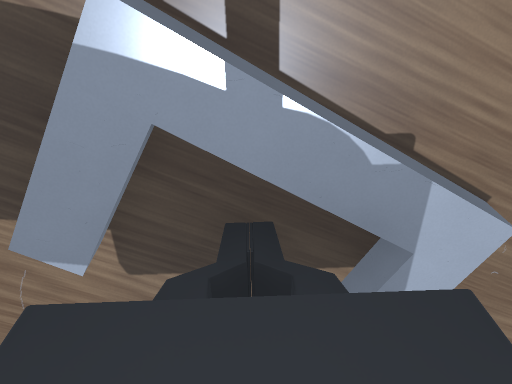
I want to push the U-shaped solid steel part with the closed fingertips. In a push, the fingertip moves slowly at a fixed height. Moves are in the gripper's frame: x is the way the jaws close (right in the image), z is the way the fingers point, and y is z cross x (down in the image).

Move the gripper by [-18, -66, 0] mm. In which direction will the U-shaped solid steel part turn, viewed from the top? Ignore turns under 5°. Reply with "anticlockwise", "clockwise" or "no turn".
clockwise
